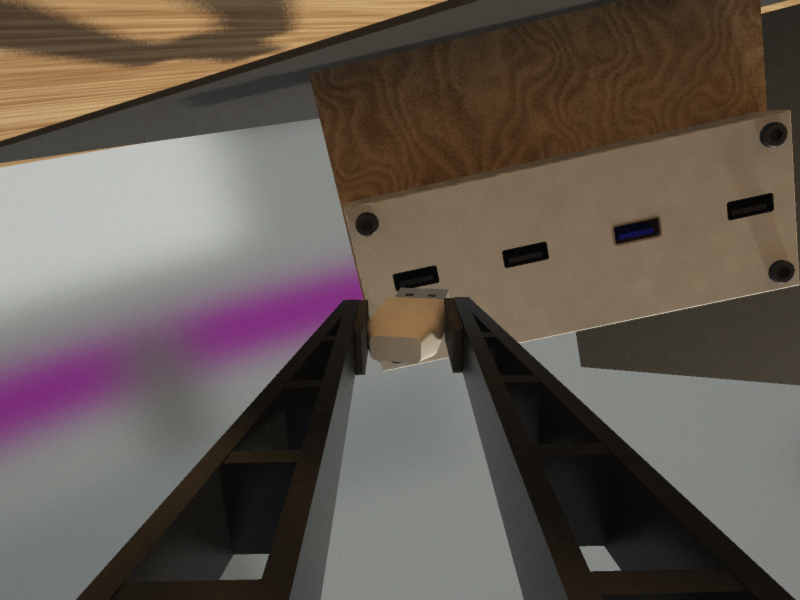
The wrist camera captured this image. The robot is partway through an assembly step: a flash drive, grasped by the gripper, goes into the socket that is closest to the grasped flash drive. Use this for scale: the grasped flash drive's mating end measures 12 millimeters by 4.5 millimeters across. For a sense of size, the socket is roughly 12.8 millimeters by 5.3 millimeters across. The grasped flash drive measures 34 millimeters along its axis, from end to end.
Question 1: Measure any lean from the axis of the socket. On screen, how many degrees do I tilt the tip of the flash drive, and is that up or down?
3°, down
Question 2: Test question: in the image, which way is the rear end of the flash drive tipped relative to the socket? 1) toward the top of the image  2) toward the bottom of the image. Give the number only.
2
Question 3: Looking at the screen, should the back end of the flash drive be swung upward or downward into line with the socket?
upward
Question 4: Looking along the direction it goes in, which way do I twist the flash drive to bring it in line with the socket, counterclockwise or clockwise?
Twist it 11° counterclockwise.
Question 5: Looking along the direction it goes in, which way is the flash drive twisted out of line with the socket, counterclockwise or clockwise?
It's twisted 11° clockwise out of line.
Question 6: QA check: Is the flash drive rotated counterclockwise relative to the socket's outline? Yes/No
No
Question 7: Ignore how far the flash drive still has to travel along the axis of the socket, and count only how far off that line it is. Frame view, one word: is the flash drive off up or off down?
up
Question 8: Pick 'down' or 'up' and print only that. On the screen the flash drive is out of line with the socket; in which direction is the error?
up
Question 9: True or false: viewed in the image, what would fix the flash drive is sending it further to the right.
False
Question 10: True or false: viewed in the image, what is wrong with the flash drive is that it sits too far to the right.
True
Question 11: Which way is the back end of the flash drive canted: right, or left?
It's canted left.
